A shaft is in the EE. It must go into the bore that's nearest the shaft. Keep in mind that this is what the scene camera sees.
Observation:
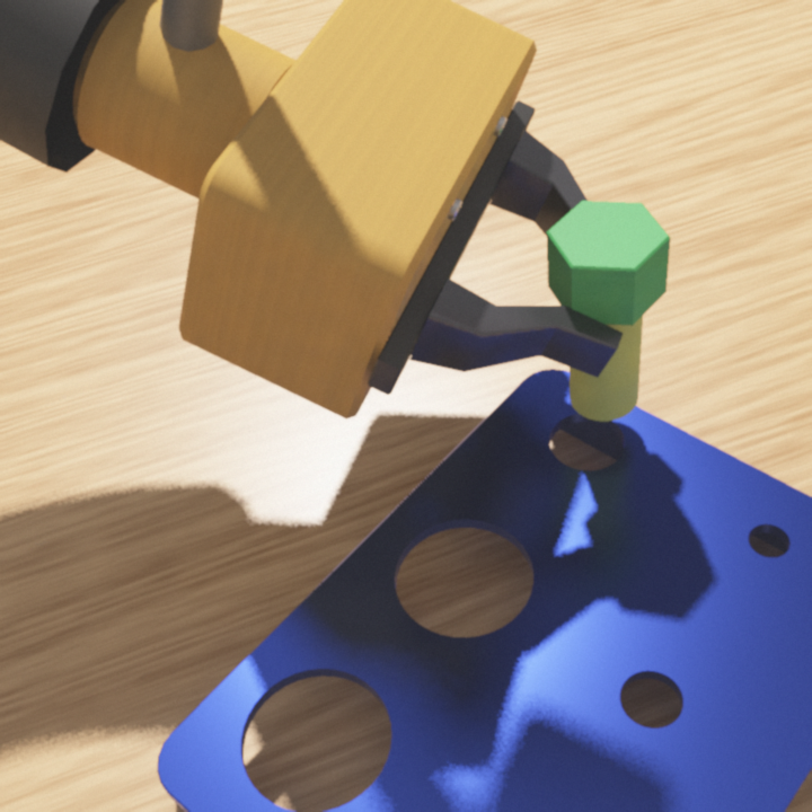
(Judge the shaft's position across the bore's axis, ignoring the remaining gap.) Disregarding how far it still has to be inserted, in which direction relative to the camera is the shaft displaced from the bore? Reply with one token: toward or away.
away

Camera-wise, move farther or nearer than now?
Nearer

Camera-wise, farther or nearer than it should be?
Farther

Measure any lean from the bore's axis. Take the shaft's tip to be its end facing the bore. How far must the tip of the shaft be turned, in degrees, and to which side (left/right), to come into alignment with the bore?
2.0 degrees, left

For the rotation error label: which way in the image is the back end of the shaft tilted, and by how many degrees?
Left, 2.0°

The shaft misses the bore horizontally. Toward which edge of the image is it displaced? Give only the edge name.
right

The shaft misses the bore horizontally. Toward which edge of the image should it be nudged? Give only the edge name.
left

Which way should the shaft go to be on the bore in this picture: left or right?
left
